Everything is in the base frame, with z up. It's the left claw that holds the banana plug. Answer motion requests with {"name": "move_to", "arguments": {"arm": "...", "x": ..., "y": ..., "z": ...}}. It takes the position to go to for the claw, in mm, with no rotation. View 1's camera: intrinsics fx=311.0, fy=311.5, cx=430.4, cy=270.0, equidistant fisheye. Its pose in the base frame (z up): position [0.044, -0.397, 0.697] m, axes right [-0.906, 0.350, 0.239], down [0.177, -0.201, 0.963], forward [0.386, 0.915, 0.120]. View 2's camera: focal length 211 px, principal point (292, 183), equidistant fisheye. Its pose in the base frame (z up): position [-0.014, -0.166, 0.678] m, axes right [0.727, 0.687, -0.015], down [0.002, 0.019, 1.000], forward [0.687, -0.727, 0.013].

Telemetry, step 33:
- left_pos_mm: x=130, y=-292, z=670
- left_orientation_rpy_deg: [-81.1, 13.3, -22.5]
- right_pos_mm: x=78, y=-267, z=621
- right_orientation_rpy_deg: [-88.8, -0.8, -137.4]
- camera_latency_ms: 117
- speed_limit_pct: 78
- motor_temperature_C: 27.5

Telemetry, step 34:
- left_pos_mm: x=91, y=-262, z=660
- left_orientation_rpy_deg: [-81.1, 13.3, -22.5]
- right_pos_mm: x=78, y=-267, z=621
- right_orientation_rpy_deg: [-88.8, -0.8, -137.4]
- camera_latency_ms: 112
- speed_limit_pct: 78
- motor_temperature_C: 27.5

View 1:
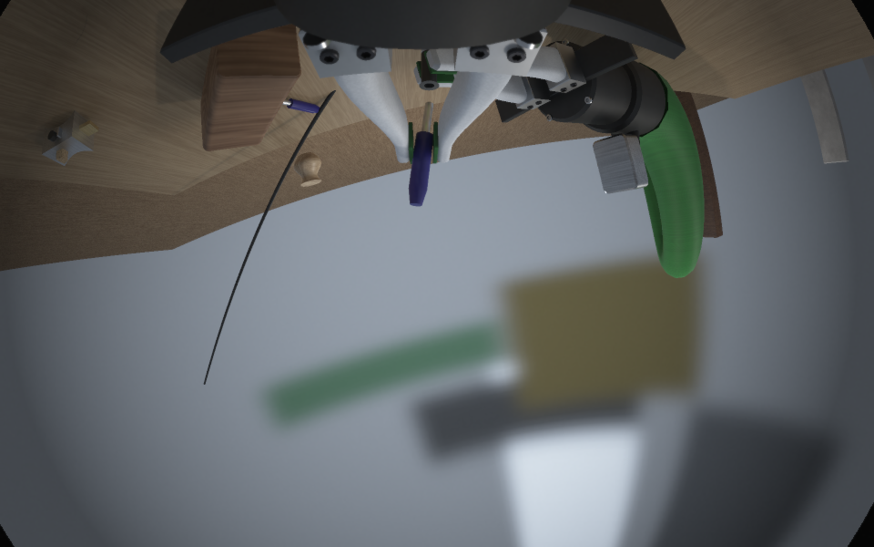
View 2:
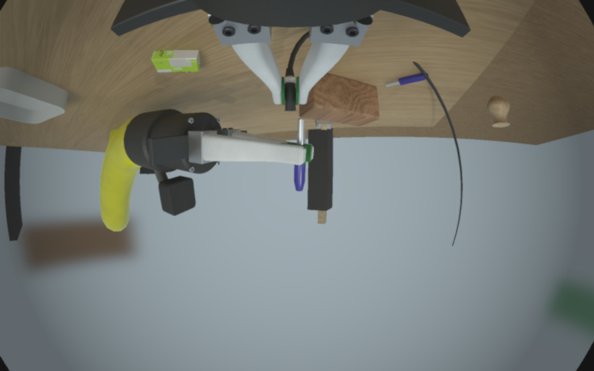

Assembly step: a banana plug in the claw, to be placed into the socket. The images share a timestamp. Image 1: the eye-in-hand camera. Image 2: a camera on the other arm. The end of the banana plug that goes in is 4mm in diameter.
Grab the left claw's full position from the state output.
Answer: x=91, y=-262, z=660

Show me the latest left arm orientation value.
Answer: [-81.1, 13.3, -22.5]

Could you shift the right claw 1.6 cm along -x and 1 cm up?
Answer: {"name": "move_to", "arguments": {"arm": "right", "x": 62, "y": -267, "z": 631}}
